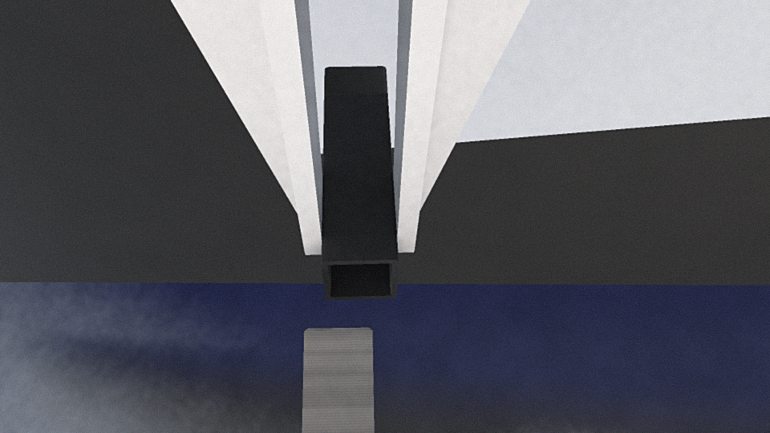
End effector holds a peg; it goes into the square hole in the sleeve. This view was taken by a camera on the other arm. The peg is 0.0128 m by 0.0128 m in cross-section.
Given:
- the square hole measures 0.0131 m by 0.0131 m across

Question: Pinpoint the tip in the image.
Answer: (339, 334)
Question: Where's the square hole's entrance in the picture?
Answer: (360, 280)
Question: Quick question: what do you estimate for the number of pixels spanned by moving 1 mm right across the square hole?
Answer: 4.7
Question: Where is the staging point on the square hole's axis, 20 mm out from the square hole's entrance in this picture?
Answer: (362, 369)
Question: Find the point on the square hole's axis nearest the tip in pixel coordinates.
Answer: (361, 337)
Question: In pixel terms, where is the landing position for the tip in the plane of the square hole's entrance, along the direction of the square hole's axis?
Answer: (339, 277)
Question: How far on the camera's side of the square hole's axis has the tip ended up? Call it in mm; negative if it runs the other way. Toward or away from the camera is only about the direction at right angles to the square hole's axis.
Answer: +2
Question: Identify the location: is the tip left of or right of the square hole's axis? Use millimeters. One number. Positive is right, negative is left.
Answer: -4
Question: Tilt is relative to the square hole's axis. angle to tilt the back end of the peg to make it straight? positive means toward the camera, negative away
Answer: +15°
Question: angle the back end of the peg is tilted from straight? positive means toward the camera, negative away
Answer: -15°
